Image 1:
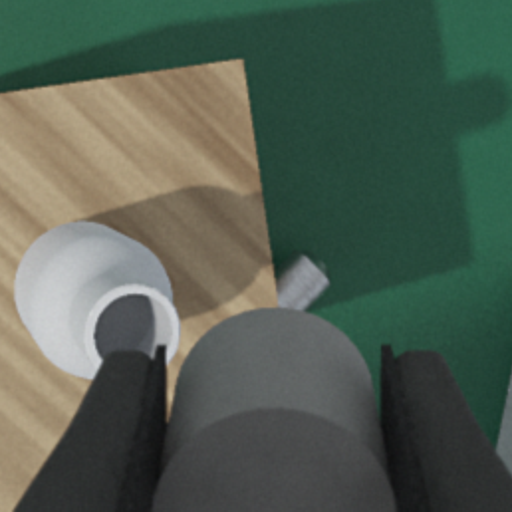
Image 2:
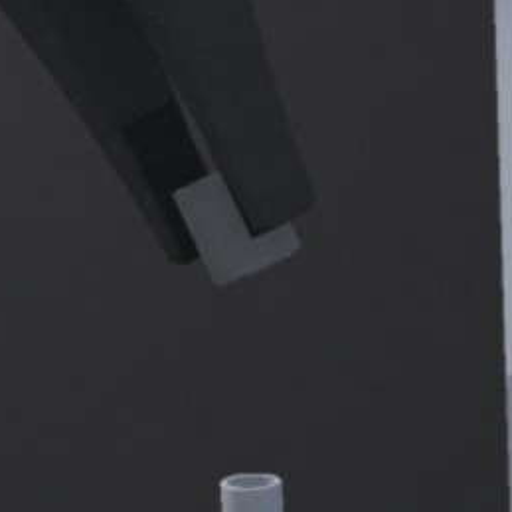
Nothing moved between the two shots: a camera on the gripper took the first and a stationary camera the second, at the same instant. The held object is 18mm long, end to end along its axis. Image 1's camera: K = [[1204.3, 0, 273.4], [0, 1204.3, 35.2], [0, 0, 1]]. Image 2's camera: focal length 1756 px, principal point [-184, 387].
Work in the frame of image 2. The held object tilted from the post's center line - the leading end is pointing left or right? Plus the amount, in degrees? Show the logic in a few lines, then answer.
Leading end at [258, 266]
10 mm back along its center line: [234, 216]
If it were straight, that would be at [254, 211]
The difference has a component of 20.5 px left
At about 5.7 px/mm, that's 20.5 / 5.7 = 3.6 mm
Its tail end leans asin(3.6 / 10) = 21° that way, so its leading end points right
=> Right, 21 deg
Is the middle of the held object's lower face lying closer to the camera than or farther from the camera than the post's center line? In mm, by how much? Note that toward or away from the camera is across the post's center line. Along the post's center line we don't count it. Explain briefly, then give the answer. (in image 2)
Image 2: leading end at [258, 266], post at [250, 481]
Image 1: leading end at [274, 401], post at [133, 333]
Let g be the gap along the axis, d the offset away from image 2's camera, and s the offset to the right in image 2
s ≈ 3.5 mm
In image 2 it looks 38.9 mm out along the axis: 0.96 g + 0.27 d = 38.9
In image 1 it looks 12.4 mm out along the axis: 0.25 g - 0.96 d + 0.08 s = 12.4
Solving: g = 41.1 mm, d = -1.9 mm
=> Closer, 1.9 mm
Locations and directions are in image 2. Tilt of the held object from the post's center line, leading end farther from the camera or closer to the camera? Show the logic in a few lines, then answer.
If it were straight, the held object would be seen about 81° from end-on
It's seen about 84° from end-on
Its tail end leans 84 - 81 = 3° farther from the camera, so its leading end points closer to the camera
=> Closer
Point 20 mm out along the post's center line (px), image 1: [172, 367]
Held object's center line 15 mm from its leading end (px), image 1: [274, 496]
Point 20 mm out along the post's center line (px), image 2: [244, 377]
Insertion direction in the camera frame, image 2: [0.11, 0.98, 0.20]
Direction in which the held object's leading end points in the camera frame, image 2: [0.44, 0.90, 0.05]
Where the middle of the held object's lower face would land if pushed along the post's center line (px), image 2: [270, 483]
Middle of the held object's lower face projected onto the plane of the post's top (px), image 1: [166, 322]
